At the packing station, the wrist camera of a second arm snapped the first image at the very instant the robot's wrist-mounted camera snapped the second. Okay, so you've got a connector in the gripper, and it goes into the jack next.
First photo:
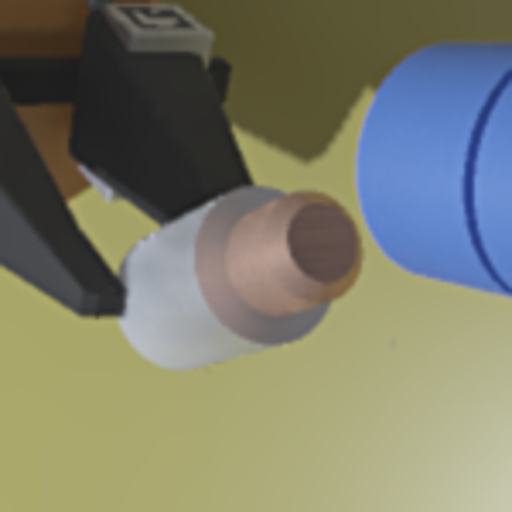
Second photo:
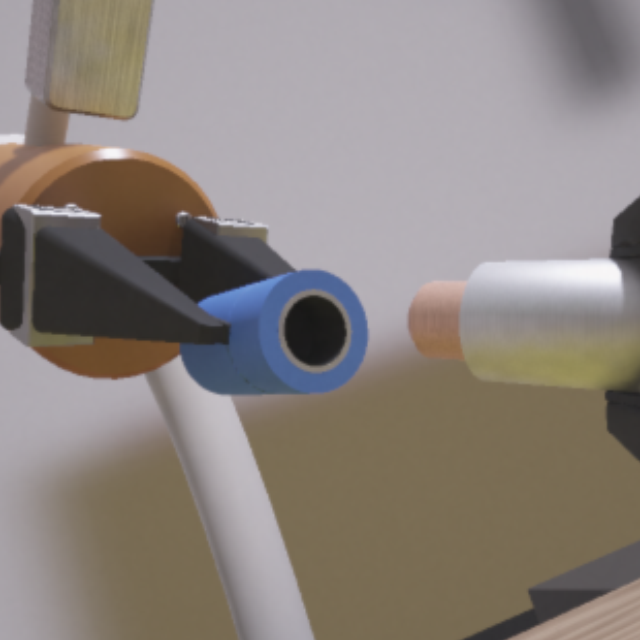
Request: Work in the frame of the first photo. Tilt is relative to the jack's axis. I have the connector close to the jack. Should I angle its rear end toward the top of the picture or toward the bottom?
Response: Top
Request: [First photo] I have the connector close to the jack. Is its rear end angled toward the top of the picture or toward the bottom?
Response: Bottom
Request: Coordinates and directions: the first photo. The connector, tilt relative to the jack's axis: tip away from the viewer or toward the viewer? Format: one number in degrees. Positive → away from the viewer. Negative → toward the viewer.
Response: -9.9
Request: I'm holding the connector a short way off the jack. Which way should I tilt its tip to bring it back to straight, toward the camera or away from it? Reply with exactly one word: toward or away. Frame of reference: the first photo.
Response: away
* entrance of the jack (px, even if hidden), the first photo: (448, 161)
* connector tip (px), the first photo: (322, 242)
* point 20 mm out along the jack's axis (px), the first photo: (329, 146)
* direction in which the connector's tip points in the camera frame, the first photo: [0.38, -0.24, -0.89]
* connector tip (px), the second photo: (422, 319)
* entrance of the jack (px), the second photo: (315, 330)
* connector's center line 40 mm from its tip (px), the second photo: (638, 325)
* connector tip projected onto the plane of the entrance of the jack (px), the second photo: (364, 328)
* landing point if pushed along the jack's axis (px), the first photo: (439, 269)
